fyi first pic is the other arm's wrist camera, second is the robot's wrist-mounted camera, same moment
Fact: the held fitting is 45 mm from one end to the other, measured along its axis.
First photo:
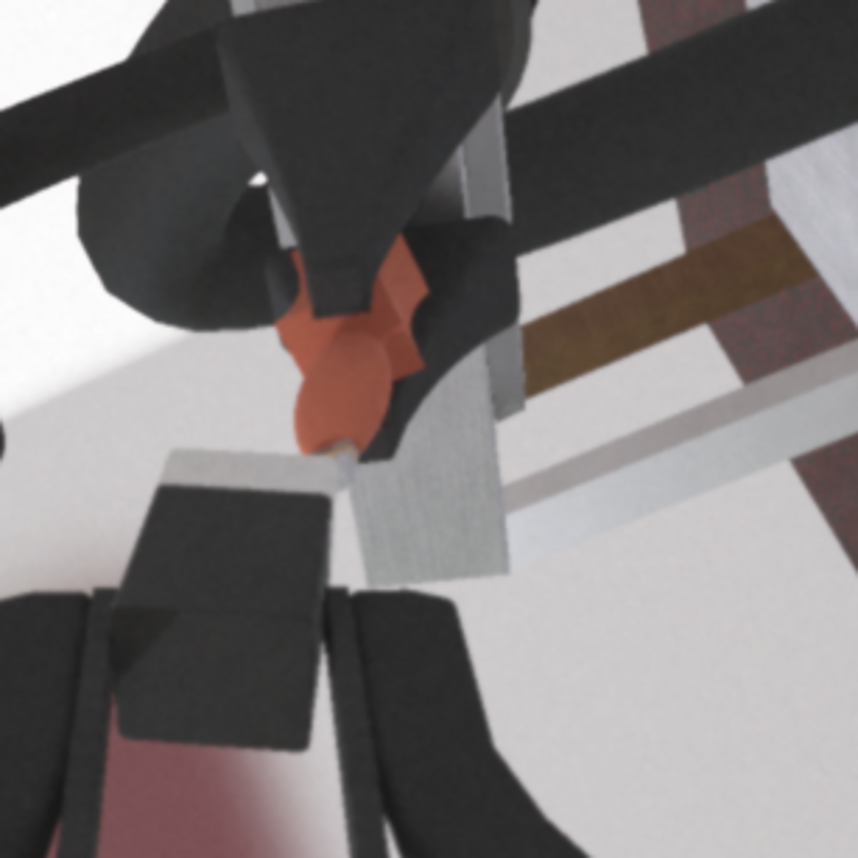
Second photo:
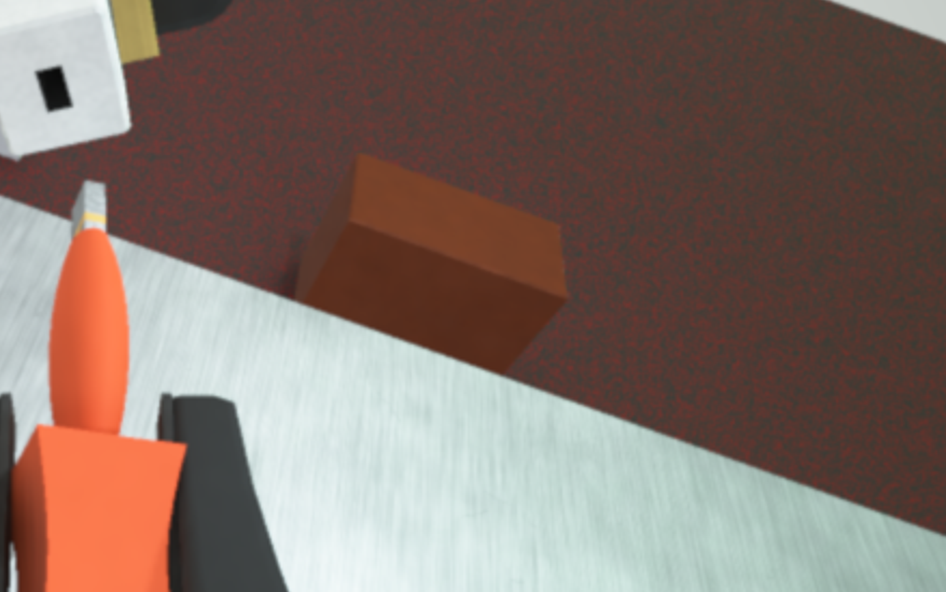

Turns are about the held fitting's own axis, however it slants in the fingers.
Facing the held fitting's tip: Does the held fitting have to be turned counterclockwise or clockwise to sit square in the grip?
clockwise
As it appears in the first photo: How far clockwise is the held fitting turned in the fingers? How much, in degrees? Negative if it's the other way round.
-17.0
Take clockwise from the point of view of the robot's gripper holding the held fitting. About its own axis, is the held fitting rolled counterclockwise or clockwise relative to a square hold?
clockwise
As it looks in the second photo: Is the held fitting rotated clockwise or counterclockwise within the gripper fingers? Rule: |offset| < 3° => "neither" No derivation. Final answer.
clockwise
